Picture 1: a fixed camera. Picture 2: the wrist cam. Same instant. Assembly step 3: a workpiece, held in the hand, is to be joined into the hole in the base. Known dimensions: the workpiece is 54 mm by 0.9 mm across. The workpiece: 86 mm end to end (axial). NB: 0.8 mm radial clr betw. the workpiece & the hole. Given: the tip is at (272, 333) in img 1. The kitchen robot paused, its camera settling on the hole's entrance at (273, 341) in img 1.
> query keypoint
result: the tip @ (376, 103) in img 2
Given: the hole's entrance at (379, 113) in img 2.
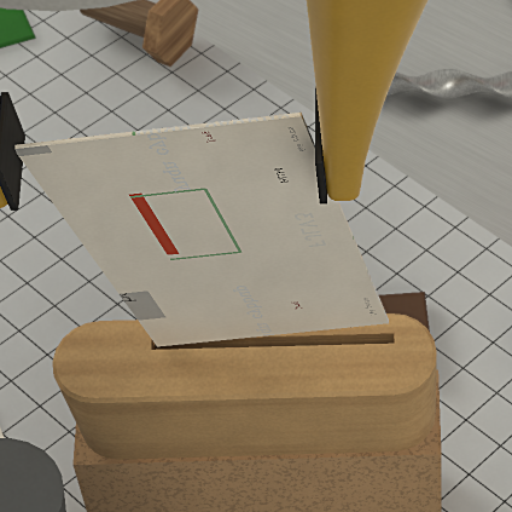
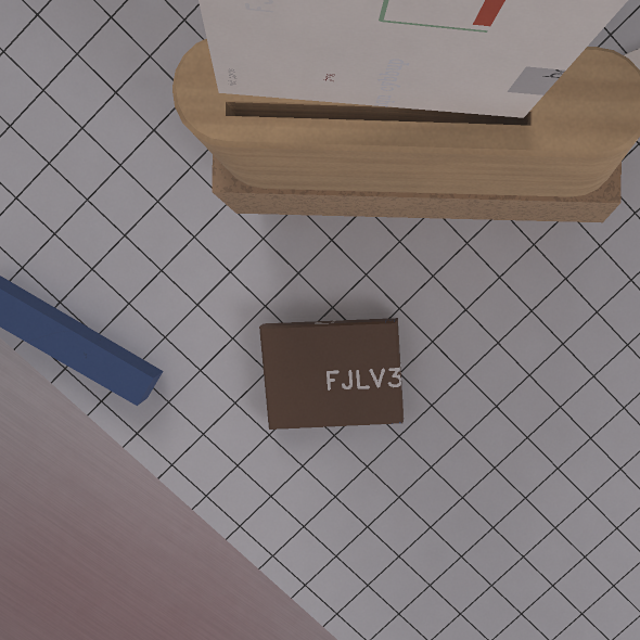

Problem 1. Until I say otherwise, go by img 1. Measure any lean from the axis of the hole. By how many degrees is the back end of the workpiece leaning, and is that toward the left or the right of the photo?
9°, toward the left.

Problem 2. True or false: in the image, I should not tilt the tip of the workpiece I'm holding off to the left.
False

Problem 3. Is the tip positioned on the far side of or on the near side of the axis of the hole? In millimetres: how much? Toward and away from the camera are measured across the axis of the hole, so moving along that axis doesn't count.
Near side, 0.4 mm
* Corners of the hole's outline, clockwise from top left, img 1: (151, 339), (393, 333), (394, 342), (151, 349)
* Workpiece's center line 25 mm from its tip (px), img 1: (243, 283)
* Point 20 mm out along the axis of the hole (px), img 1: (265, 301)
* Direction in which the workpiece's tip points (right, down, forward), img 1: [0.14, 0.44, 0.89]
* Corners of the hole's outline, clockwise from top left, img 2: (225, 101), (531, 111), (530, 125), (225, 115)
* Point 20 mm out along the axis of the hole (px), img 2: (371, 76)
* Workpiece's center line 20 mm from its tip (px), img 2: (388, 66)
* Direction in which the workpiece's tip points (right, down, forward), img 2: [-0.22, 0.00, 0.98]
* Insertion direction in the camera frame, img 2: [-0.06, 0.01, 1.00]
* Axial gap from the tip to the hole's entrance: 4.6 mm
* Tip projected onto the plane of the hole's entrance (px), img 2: (378, 111)
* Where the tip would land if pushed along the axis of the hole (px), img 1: (274, 342)
